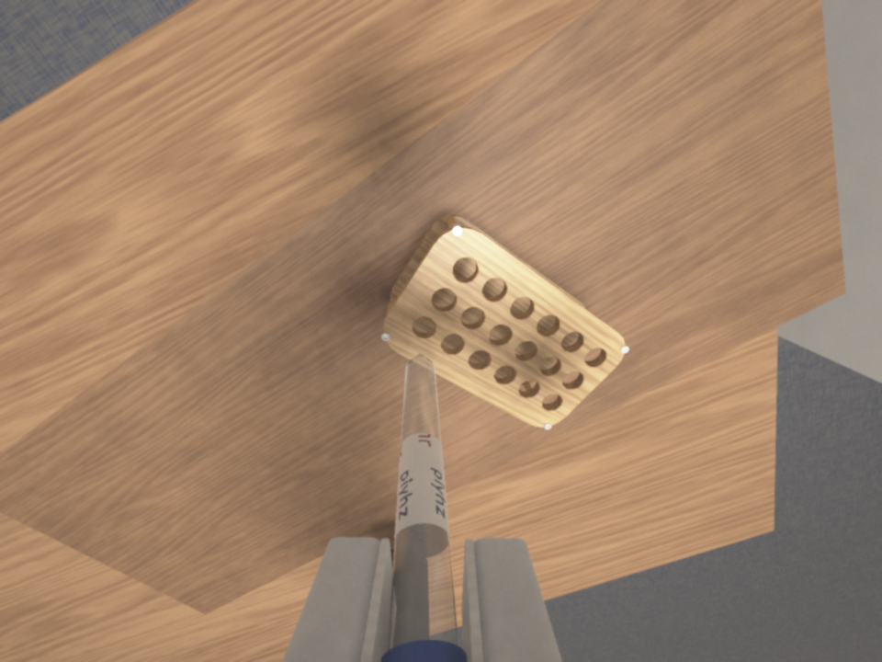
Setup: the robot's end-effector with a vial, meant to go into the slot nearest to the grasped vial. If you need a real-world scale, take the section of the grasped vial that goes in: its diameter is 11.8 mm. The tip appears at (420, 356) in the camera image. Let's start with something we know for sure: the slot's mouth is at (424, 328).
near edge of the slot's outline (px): (424, 317)
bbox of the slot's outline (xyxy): [412, 317, 436, 338]
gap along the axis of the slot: 40.4 mm
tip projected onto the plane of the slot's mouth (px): (419, 318)
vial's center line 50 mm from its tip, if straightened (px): (421, 442)

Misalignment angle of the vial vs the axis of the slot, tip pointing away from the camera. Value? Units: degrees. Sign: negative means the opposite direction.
0

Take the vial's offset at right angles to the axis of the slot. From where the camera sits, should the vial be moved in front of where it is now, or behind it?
behind

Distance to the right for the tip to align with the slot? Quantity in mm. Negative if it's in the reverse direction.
2.3
